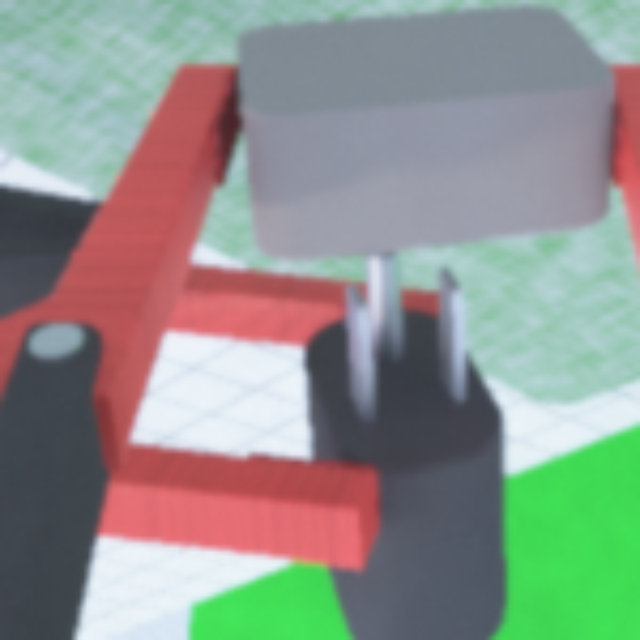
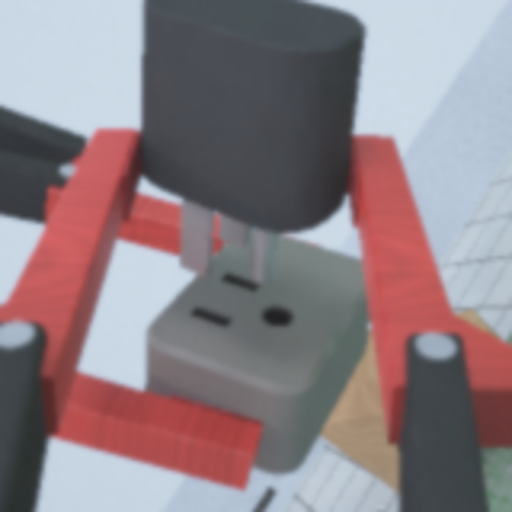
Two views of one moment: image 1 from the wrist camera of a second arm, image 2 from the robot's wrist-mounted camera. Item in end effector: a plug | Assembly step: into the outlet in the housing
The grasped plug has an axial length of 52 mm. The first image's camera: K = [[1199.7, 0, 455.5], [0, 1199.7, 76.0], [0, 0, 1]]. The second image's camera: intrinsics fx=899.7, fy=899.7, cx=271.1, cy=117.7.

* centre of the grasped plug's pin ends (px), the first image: (393, 267)
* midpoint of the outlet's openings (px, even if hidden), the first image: (388, 200)
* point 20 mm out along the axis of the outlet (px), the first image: (394, 327)
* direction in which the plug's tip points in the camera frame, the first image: [-0.02, -0.93, -0.36]
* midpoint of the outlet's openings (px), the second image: (250, 306)
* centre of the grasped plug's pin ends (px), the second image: (236, 266)
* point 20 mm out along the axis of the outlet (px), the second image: (256, 219)
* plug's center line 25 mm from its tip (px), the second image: (244, 150)
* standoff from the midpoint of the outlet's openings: 8 mm
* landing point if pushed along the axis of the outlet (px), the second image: (234, 302)
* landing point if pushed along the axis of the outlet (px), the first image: (391, 212)
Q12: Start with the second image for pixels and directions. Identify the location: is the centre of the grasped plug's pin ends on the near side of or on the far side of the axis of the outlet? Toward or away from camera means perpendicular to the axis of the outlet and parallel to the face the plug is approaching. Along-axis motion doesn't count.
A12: far side
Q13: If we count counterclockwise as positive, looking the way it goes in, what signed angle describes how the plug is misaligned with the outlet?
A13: -7.7°
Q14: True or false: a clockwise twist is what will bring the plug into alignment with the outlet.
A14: False
